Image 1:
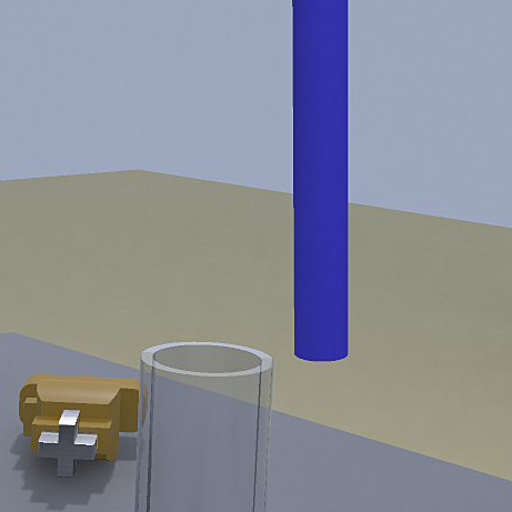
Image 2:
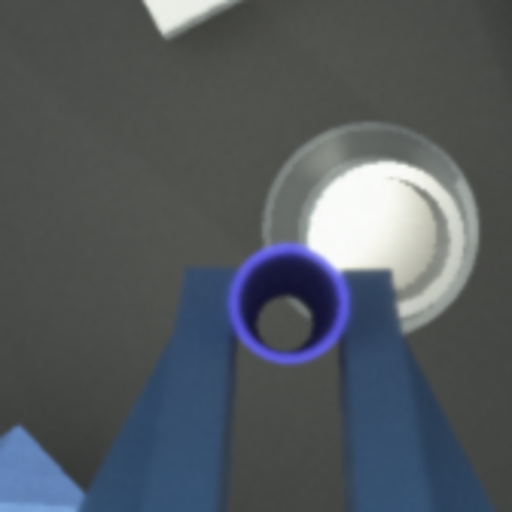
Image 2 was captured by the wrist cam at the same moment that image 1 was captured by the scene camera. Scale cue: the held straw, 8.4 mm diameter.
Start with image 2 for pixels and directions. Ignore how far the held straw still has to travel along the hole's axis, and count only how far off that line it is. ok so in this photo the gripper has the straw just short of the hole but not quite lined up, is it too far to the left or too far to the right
too far to the left

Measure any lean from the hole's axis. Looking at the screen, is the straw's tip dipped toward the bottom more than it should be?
Yes

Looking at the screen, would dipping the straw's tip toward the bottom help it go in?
No

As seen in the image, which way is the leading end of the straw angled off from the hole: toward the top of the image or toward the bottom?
bottom

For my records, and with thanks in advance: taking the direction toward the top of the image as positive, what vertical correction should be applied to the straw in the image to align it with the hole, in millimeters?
+11.4 mm

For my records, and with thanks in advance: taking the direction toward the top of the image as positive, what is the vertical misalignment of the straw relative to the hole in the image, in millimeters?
-11.4 mm
